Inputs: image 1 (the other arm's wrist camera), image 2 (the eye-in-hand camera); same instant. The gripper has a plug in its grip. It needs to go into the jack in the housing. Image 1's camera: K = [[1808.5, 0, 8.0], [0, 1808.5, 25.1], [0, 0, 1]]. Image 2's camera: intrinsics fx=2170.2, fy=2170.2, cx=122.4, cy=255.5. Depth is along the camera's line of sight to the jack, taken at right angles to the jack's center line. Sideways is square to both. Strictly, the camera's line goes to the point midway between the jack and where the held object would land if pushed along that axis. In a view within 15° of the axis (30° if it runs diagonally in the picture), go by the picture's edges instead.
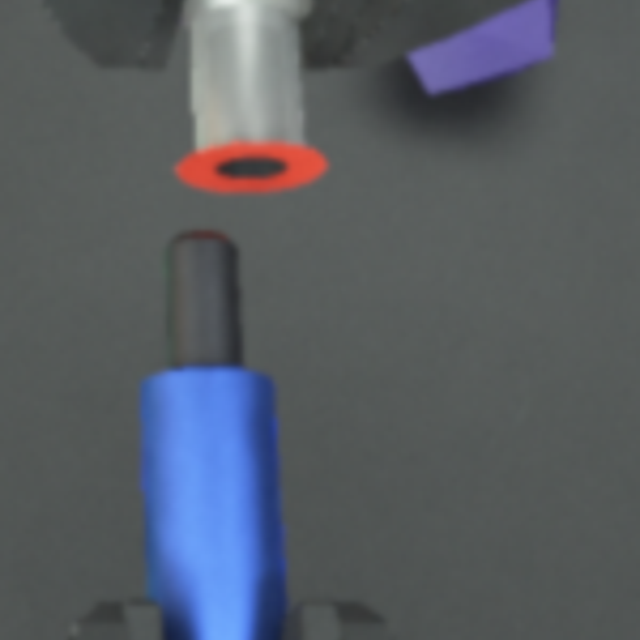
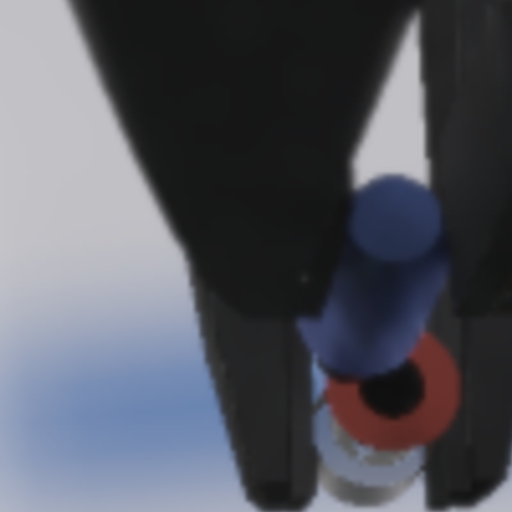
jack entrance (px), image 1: x=251, y=167
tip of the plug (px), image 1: x=200, y=238
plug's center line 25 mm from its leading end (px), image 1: x=216, y=584
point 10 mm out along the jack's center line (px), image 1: x=258, y=294
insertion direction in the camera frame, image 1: [0.00, -0.91, 0.41]
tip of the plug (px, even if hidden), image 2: x=346, y=354
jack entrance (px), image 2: x=391, y=386
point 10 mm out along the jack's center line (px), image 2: x=406, y=353
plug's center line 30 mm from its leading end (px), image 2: x=388, y=234
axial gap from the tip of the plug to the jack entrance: 6.0 mm
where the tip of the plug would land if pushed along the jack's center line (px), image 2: x=340, y=374
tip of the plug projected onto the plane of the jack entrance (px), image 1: x=197, y=162
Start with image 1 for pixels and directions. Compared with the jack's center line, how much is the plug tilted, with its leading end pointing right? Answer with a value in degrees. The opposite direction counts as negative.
0
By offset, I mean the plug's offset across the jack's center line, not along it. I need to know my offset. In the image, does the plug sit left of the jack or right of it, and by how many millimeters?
Left of it, 4.1 mm
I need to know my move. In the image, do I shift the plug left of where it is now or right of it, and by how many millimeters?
Right of it, 4.1 mm
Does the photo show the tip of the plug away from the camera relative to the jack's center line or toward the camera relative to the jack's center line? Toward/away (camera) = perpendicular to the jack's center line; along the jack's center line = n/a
toward
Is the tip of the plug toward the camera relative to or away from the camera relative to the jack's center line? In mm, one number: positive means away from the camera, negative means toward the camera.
-1.7
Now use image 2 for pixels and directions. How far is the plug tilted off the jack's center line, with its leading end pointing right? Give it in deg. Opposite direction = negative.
0
